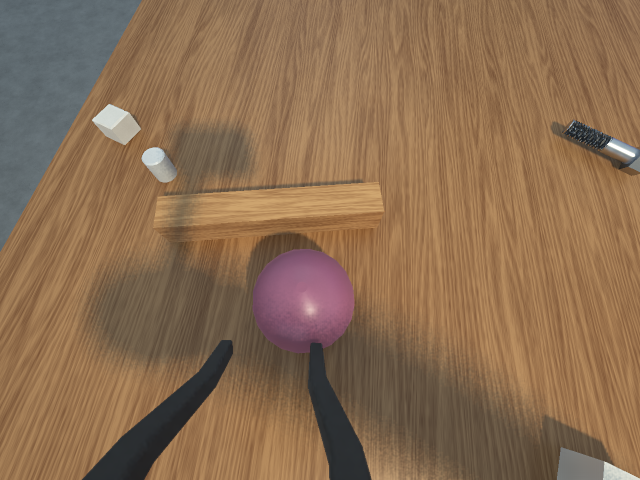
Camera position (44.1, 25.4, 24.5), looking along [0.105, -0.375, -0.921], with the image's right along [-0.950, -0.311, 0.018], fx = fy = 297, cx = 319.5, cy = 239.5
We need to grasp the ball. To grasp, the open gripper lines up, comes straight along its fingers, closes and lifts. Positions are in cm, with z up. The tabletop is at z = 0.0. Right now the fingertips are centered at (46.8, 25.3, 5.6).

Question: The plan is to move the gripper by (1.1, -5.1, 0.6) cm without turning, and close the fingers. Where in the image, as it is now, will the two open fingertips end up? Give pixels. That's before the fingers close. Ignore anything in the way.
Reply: (248, 261) and (319, 263)

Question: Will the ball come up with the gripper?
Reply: No.

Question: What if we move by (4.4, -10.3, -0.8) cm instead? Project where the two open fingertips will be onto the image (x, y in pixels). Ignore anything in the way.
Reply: (239, 194) and (299, 196)

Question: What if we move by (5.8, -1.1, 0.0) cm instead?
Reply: (156, 299) and (229, 301)

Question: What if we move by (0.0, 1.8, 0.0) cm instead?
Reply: (219, 380) and (299, 382)

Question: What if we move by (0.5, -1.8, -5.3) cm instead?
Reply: (254, 326) and (312, 328)
